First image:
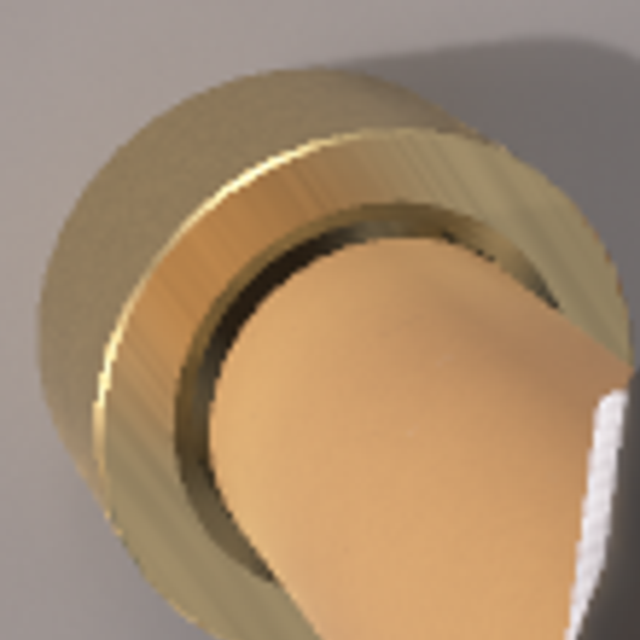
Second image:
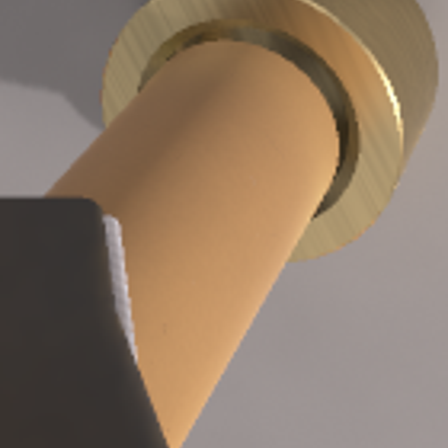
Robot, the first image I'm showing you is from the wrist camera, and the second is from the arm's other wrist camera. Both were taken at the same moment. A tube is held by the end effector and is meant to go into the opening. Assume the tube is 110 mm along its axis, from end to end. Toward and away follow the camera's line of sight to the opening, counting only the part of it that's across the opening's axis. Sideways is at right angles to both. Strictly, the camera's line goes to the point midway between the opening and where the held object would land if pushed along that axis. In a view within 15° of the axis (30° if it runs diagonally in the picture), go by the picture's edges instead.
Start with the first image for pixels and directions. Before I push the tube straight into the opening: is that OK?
Yes. It's lined up and straight, so guide it straight in.
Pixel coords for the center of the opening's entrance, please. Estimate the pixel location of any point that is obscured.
(379, 402)
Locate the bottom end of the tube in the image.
(388, 412)
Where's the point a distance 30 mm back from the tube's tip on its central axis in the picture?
(525, 550)
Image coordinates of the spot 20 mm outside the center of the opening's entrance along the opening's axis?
(462, 488)
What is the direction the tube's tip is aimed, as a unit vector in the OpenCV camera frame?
[-0.44, -0.17, 0.88]
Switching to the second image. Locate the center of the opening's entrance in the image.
(244, 126)
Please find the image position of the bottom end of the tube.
(238, 134)
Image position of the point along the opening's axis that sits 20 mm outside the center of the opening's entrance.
(196, 192)
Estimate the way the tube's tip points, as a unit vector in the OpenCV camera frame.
[0.44, -0.36, 0.82]
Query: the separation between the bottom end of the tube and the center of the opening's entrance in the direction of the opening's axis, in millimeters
2.5 mm
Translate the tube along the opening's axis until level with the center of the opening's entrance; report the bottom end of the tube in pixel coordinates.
(244, 126)
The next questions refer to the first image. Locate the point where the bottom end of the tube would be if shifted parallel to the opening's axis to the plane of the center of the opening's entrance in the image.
(379, 402)
